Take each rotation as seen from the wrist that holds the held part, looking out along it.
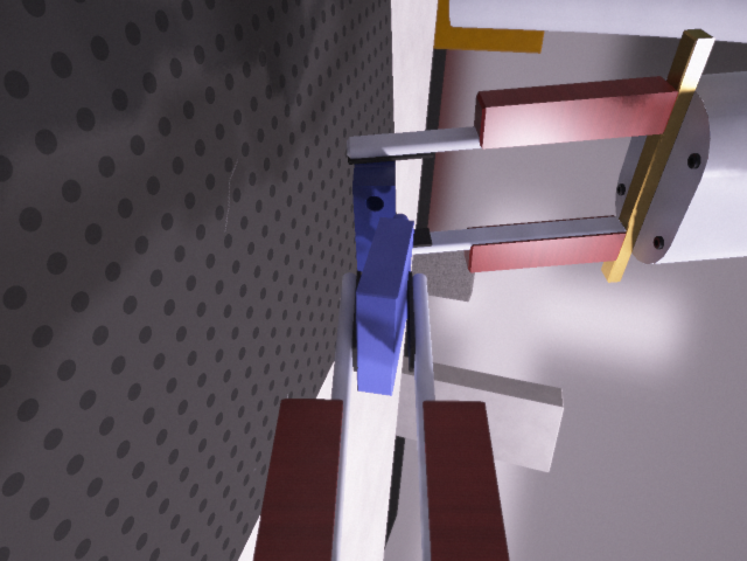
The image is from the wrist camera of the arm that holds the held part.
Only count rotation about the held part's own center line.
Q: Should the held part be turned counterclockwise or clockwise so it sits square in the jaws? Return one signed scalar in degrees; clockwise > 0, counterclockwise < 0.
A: -1
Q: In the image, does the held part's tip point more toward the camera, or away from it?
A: away
